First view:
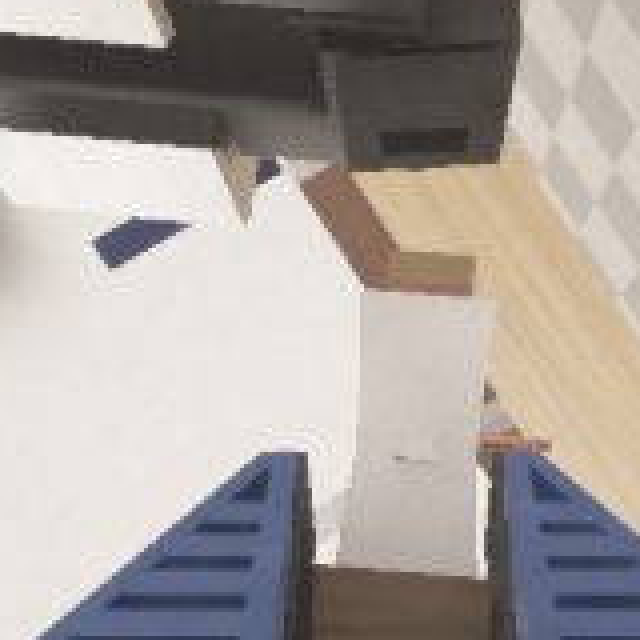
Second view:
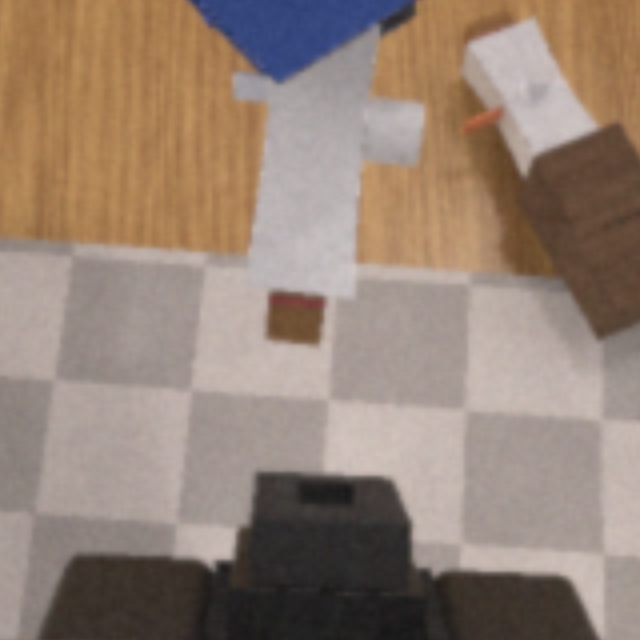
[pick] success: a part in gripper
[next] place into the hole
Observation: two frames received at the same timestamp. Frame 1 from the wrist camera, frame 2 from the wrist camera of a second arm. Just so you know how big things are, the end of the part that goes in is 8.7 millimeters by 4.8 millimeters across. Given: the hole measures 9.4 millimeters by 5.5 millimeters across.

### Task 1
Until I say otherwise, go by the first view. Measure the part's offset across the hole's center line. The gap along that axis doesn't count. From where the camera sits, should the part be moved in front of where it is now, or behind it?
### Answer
behind
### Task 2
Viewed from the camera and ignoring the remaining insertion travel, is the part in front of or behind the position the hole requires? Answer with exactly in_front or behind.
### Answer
in_front
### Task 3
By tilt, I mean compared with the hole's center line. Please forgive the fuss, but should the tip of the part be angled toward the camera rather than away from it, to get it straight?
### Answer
No
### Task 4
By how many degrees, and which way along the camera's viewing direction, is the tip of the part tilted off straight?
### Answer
3° toward the camera
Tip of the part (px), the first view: [432, 259]
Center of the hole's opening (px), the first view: [423, 142]
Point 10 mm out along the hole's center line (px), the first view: [429, 230]
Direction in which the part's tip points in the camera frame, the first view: [0.09, -0.99, 0.05]
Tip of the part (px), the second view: [293, 331]
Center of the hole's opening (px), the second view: [328, 493]
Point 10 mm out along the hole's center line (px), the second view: [334, 386]
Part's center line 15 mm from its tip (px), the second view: [311, 162]
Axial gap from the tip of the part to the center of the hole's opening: 14.7 mm
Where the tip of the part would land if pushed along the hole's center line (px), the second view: [284, 491]
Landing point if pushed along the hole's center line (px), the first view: [424, 124]
